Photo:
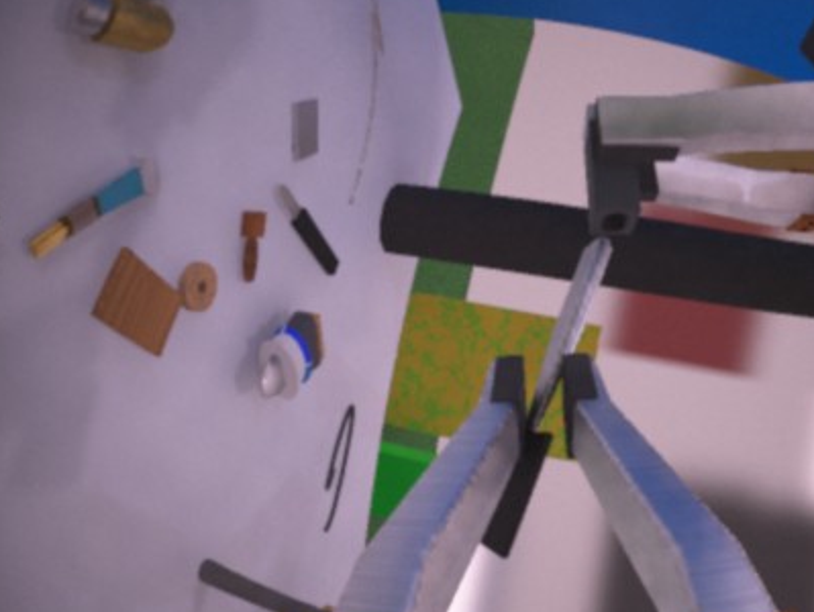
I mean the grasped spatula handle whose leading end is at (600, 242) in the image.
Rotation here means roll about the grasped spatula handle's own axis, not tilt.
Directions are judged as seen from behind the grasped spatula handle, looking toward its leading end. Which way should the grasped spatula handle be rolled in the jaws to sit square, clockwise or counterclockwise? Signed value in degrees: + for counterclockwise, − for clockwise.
29

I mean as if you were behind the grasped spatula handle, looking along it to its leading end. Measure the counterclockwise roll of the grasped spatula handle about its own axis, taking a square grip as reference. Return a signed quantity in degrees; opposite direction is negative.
-29

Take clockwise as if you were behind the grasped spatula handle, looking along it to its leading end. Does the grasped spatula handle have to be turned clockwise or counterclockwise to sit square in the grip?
Counterclockwise
